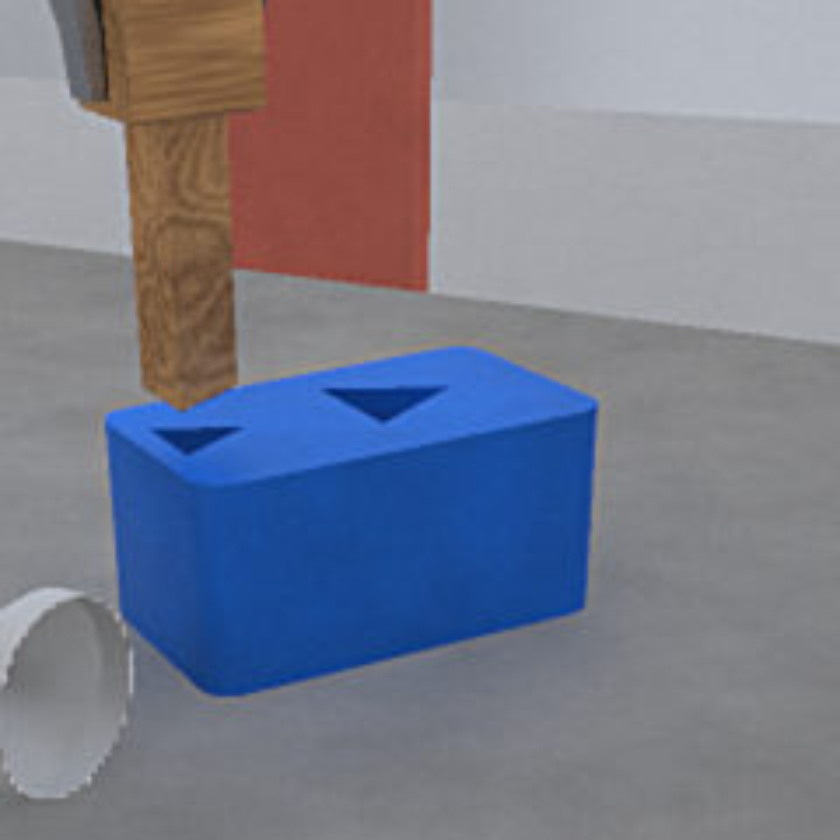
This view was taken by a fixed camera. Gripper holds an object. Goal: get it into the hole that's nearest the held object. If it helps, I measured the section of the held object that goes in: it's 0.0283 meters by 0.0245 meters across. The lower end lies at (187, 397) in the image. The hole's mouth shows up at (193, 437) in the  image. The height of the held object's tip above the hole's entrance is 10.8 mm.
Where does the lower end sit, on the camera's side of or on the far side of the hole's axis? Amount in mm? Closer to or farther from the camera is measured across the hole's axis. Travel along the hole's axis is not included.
Hard to tell from this view: somewhere between 6.0 mm to the camera's side and 8.0 mm to the far side. I'd look again from closer, or from another side.
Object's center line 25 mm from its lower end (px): (182, 310)
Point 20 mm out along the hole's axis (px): (189, 368)
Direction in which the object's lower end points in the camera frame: [0.06, 0.86, 0.50]
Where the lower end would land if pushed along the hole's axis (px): (189, 434)
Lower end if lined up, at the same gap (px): (191, 400)
